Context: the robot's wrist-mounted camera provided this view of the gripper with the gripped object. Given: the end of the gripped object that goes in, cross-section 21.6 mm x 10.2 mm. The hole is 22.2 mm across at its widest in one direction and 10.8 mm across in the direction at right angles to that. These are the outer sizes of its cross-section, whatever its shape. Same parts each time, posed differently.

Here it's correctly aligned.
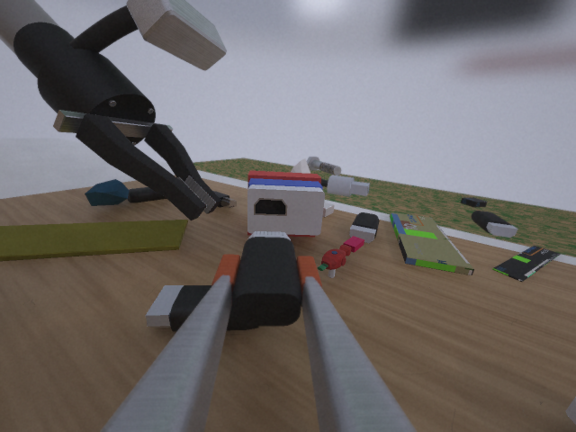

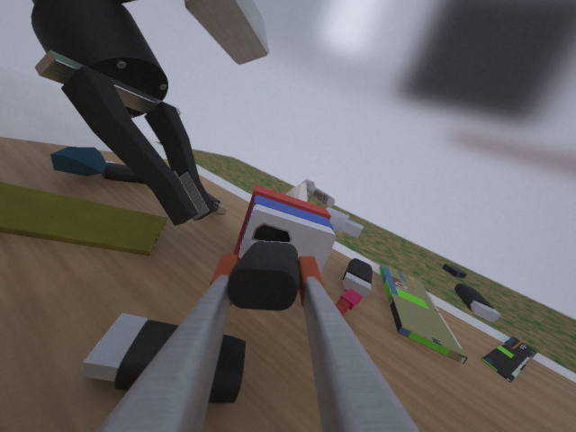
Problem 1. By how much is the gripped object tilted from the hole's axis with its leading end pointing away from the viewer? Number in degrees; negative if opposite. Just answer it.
13
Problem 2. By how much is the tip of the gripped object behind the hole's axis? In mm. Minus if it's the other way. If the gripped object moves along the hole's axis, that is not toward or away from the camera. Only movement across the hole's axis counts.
-2.5
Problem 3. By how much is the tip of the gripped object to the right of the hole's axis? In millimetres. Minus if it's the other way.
0.7
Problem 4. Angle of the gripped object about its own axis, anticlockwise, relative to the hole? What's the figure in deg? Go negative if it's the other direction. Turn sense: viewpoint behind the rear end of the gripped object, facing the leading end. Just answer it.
17
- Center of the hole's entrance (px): [273, 235]
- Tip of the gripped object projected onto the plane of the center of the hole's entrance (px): [274, 232]
